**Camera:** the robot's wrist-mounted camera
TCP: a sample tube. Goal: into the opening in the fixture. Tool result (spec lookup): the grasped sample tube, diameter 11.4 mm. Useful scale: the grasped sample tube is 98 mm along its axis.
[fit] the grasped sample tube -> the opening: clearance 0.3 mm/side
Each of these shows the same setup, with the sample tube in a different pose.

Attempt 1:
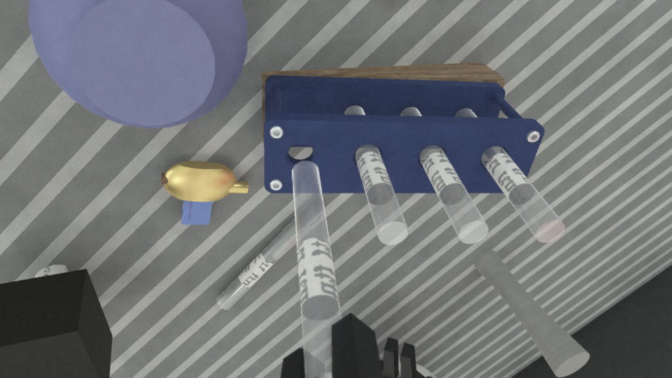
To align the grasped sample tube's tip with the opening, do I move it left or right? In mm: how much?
Left, 1 mm
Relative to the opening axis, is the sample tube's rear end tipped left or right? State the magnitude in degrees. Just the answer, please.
0°
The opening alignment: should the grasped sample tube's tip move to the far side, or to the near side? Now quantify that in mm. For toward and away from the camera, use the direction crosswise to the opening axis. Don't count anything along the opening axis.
Far side, 2 mm
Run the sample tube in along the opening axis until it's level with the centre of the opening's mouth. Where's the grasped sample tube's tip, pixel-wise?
(303, 151)
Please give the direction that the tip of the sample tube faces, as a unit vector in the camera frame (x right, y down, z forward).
[-0.10, -0.58, 0.81]

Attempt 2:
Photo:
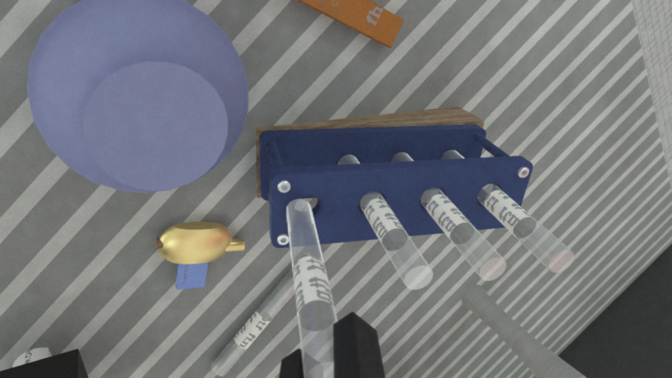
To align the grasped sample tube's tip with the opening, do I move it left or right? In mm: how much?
Right, 4 mm
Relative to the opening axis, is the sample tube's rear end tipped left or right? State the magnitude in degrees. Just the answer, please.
Left, 4°
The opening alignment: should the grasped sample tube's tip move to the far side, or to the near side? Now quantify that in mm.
Far side, 3 mm
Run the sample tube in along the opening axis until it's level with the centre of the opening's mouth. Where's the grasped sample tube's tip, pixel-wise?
(297, 206)
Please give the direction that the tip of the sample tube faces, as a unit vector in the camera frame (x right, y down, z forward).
[-0.13, -0.39, 0.91]

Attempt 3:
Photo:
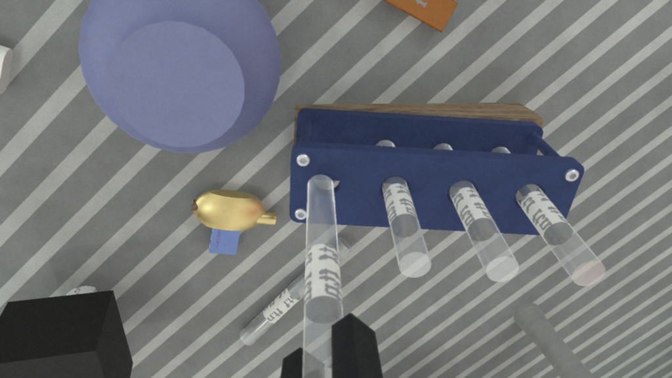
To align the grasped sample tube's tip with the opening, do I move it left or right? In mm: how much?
Right, 3 mm
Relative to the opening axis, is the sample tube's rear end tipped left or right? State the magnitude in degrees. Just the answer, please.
Right, 2°
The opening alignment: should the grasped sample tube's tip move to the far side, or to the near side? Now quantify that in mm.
Far side, 4 mm
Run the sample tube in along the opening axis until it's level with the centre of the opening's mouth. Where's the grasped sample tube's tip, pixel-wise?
(320, 177)
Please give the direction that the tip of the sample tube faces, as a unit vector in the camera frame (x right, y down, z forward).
[-0.03, -0.51, 0.86]

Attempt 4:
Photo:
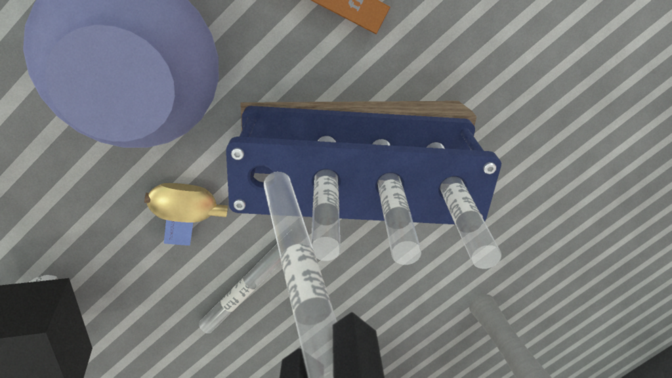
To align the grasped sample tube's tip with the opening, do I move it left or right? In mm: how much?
Left, 7 mm
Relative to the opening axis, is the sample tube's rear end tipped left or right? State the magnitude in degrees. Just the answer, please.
Right, 14°
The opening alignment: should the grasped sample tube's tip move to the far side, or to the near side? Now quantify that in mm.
Far side, 13 mm
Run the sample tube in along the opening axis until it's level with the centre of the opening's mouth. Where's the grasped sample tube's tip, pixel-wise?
(281, 158)
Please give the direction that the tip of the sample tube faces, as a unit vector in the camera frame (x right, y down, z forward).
[-0.24, -0.53, 0.81]

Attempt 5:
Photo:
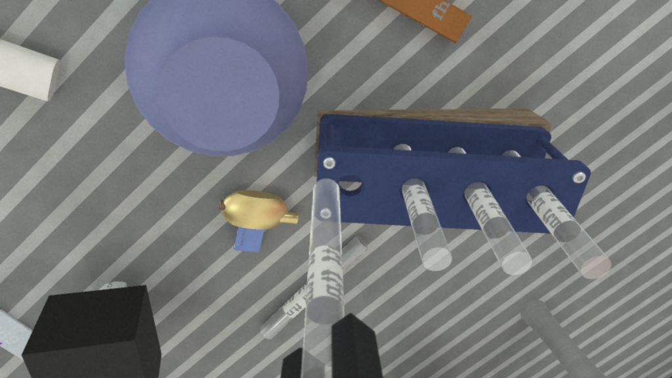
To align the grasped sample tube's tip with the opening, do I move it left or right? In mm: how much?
Right, 11 mm
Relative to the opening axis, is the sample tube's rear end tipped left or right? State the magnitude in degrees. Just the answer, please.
0°
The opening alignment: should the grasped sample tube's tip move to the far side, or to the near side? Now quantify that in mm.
Far side, 10 mm
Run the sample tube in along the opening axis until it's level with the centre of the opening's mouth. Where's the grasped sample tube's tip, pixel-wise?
(326, 168)
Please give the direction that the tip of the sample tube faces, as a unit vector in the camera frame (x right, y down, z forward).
[0.00, -0.49, 0.87]

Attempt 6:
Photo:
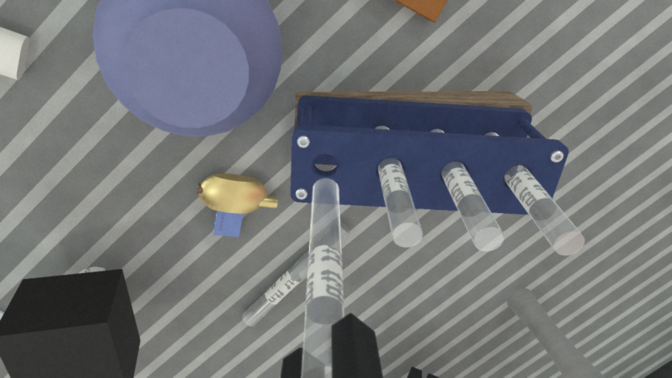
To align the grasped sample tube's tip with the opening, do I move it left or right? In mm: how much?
0 mm
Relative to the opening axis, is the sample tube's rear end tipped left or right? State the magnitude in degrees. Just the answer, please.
0°
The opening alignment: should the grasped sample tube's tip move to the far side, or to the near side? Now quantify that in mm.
0 mm
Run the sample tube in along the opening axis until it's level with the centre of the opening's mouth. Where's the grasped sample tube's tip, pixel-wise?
(325, 166)
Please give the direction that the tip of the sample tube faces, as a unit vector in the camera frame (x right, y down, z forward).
[0.00, -0.49, 0.87]

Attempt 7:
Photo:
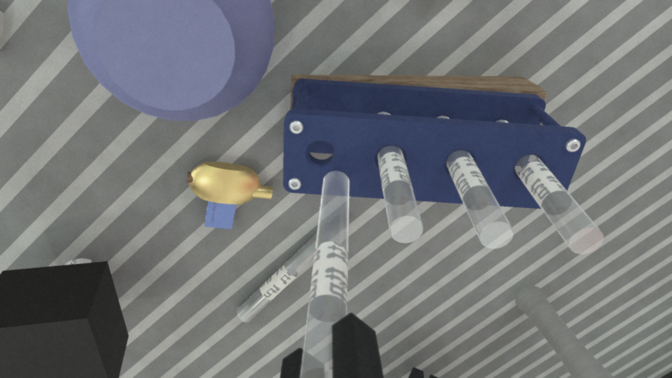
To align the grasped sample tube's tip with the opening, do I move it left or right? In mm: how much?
Left, 7 mm
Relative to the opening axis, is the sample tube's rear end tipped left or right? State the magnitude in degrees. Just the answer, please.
Left, 2°
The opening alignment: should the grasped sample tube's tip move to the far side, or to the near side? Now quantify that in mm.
Near side, 8 mm
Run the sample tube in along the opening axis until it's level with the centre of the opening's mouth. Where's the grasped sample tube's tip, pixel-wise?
(336, 170)
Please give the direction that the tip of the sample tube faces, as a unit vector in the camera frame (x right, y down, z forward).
[0.05, -0.53, 0.85]

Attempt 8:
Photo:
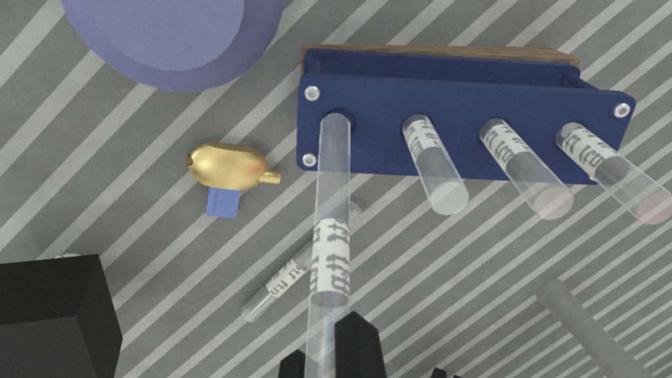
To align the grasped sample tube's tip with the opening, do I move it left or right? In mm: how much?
Right, 1 mm
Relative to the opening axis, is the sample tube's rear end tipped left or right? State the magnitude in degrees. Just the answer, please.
Left, 3°
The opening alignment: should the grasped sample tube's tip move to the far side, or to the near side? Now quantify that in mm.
Far side, 2 mm
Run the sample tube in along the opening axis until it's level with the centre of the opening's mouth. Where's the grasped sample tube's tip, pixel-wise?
(335, 121)
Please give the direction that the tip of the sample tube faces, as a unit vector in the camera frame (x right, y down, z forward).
[0.03, -0.78, 0.62]
